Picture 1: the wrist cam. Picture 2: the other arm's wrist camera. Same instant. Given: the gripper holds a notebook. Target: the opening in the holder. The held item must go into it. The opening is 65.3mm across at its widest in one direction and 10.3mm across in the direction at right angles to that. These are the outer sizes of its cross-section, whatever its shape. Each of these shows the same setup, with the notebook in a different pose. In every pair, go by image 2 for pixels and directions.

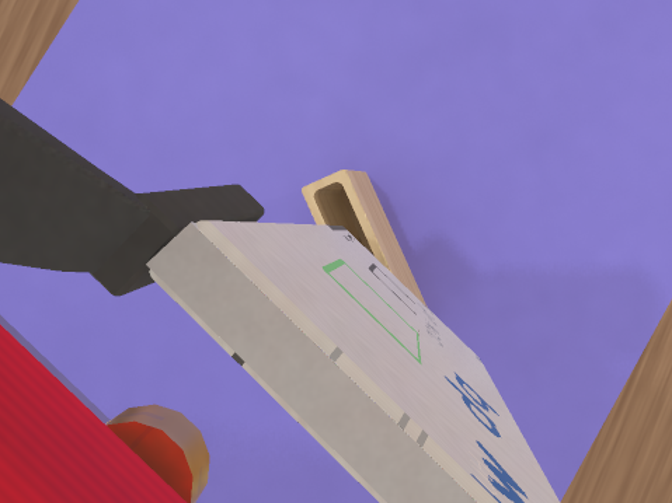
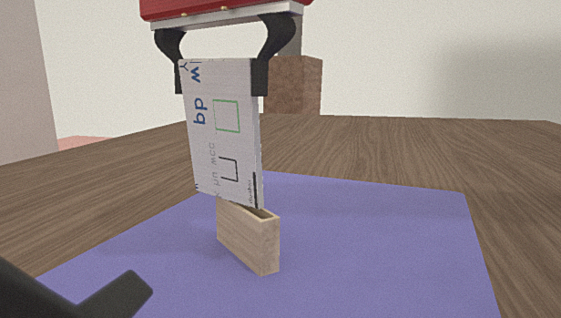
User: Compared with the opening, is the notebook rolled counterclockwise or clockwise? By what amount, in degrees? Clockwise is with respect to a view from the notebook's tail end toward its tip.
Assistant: 22° counterclockwise

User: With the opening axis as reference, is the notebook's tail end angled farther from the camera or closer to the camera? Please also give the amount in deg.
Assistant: 6° closer

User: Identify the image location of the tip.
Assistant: [228, 198]

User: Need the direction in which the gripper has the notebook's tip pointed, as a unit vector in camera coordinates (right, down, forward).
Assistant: [0.07, 0.91, 0.41]

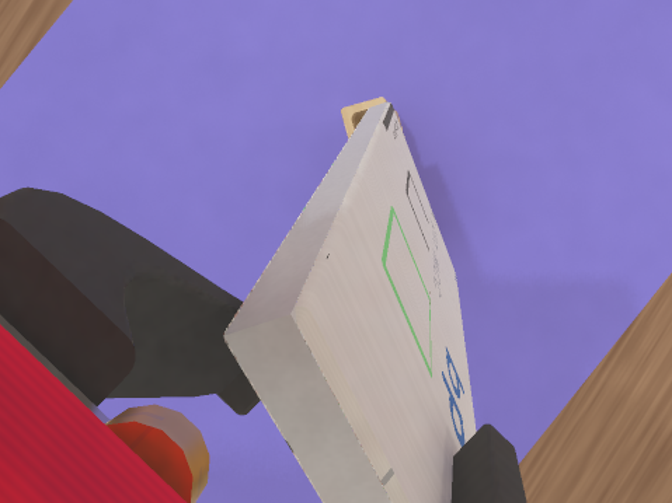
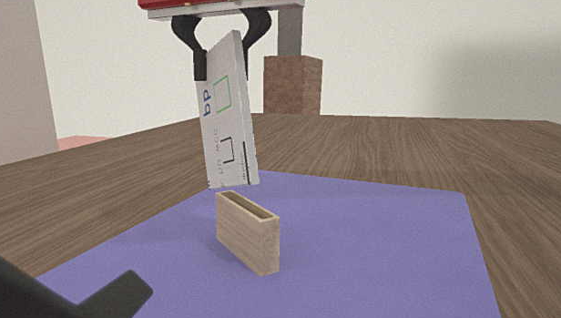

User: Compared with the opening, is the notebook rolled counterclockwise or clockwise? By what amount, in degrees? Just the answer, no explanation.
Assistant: 3° counterclockwise

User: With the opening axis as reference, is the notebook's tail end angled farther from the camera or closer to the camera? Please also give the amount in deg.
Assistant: 17° farther

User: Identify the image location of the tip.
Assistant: [232, 187]

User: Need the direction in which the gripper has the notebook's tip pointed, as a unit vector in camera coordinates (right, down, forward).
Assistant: [0.13, 0.99, 0.02]
